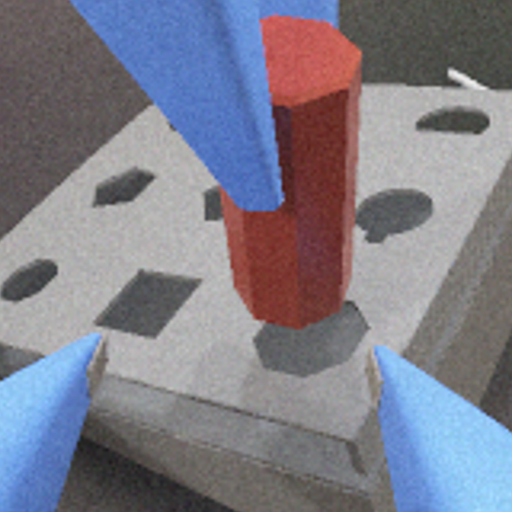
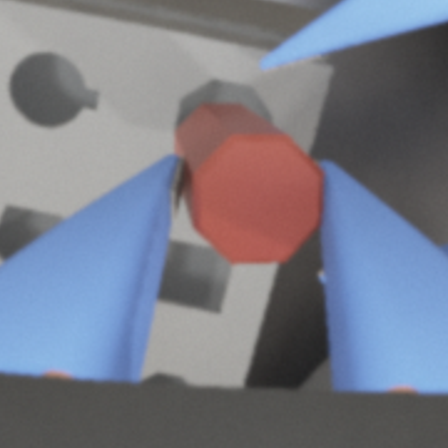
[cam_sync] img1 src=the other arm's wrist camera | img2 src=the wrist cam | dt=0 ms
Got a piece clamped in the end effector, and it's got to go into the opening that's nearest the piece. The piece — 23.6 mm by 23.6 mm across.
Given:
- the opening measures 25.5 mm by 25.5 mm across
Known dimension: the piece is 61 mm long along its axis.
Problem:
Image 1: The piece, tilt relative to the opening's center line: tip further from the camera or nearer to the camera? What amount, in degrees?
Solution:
further, 16 deg
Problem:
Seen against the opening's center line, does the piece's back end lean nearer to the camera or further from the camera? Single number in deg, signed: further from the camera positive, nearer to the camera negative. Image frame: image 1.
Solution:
-16
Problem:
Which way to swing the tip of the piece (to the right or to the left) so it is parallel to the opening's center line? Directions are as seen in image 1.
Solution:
right
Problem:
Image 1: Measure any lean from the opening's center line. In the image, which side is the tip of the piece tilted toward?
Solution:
Left
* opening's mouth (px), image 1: (309, 333)
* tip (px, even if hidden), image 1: (293, 284)
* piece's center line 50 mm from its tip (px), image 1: (284, 103)
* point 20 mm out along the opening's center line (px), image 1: (288, 266)
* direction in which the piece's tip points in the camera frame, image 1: [0.05, 0.50, 0.86]
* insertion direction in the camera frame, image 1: [0.26, 0.67, 0.69]
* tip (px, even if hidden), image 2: (220, 149)
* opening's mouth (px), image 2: (223, 126)
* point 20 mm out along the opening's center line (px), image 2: (219, 157)
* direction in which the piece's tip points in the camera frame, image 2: [-0.20, -0.22, 0.96]
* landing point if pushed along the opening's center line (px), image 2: (223, 127)
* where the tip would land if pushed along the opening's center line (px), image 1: (308, 333)
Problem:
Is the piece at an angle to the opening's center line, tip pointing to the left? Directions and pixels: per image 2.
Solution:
yes
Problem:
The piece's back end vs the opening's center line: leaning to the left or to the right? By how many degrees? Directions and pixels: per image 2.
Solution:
right, 8 deg
